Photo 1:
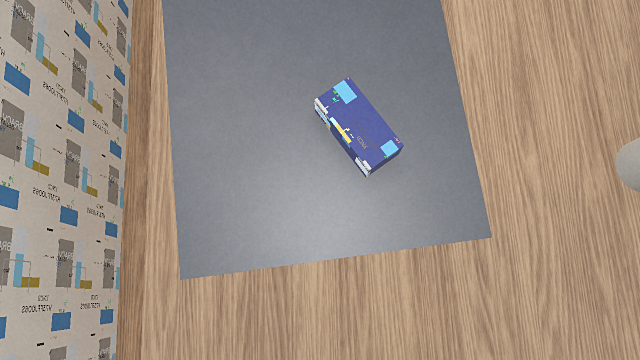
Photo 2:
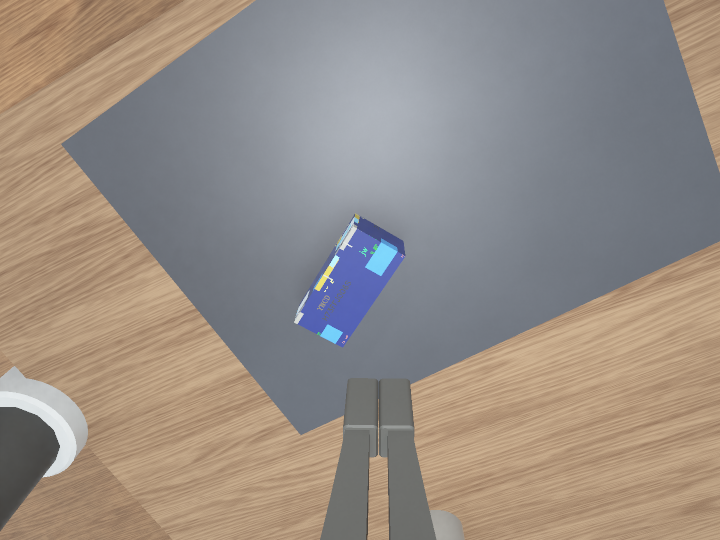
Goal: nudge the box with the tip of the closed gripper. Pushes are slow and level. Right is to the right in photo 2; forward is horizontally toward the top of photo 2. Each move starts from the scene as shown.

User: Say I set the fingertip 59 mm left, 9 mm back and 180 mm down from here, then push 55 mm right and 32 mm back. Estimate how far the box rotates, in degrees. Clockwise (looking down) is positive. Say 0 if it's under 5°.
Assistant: 39

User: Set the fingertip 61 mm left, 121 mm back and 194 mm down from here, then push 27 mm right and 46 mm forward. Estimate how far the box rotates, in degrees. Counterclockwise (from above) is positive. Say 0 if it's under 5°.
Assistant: 0

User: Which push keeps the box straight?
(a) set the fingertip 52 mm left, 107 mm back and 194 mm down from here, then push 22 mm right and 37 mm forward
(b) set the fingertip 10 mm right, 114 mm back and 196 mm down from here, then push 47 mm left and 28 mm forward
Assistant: (a)

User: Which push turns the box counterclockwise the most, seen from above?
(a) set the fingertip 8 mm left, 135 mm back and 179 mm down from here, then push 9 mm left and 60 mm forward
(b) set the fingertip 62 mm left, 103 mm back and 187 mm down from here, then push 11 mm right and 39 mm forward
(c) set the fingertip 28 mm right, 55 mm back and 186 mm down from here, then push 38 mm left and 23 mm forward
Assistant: (c)

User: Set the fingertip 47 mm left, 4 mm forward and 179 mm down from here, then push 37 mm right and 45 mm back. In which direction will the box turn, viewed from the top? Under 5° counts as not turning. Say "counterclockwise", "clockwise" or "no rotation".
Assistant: clockwise

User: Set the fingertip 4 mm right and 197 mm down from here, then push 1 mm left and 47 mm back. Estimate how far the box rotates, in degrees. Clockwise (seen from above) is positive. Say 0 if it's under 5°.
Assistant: 19
